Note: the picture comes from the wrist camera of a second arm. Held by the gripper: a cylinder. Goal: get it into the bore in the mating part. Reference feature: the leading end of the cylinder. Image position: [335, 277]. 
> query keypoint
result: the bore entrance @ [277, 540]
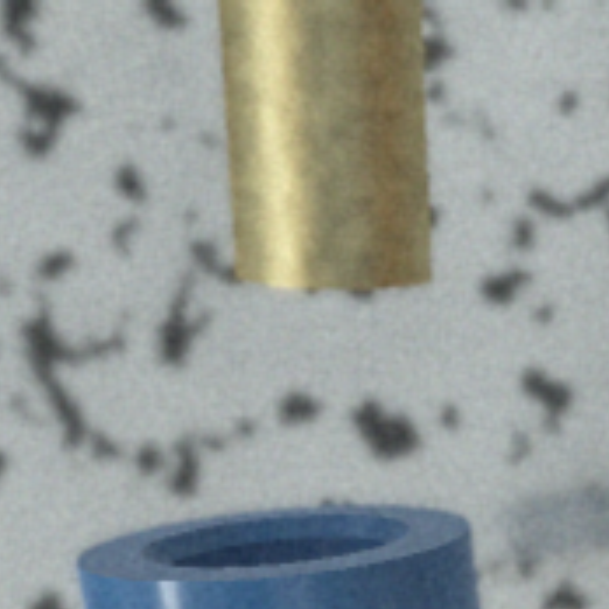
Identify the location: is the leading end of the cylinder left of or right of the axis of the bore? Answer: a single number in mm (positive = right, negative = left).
3.3

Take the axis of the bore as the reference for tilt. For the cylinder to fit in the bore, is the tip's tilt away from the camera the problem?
Yes

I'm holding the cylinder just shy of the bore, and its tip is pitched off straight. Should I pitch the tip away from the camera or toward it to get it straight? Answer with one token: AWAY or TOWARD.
TOWARD

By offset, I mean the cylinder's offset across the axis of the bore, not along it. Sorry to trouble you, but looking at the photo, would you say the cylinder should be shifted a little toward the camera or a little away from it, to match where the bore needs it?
toward

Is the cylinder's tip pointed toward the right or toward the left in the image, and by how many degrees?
Toward the left, 5°

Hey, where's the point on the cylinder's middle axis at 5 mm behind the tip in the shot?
[327, 135]

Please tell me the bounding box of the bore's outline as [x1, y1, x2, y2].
[161, 518, 390, 563]

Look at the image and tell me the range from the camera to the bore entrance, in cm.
9.6 cm

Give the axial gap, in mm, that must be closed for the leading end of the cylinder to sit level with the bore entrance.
8.4 mm
